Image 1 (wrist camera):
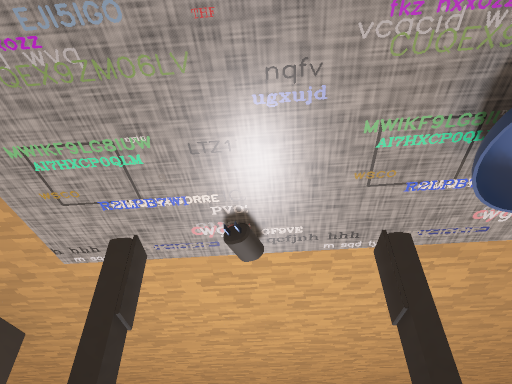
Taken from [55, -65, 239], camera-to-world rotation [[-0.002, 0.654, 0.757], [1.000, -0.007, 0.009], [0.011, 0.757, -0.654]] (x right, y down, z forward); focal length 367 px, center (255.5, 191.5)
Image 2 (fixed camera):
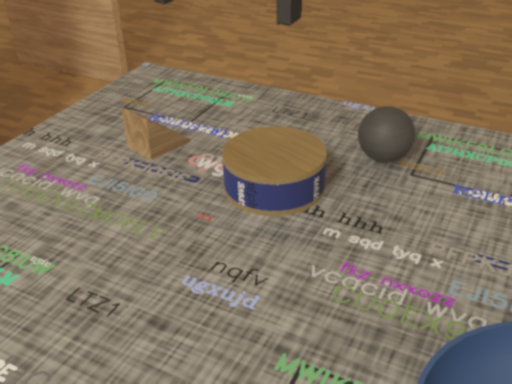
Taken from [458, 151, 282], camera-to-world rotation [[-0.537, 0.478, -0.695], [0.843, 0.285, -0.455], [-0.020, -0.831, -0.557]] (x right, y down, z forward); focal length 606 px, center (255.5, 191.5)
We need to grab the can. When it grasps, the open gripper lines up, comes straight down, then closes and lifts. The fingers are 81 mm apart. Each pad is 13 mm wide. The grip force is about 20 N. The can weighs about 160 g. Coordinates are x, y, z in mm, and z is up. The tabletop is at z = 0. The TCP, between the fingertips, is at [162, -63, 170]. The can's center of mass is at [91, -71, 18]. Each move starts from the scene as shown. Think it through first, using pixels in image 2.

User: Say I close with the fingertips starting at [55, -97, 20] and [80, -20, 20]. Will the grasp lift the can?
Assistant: Open fingertips: [269, 140] and [335, 176]
Their height above the table: 20 mm
Way in: a finger hits the can at [263, 128].
Answer: No.

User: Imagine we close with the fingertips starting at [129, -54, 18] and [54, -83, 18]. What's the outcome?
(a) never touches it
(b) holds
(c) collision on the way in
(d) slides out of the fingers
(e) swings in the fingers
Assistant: Open fingertips: [266, 196] and [283, 145]
Their height above the table: 18 mm
Way in: a finger hits the can at [276, 127].
Answer: c
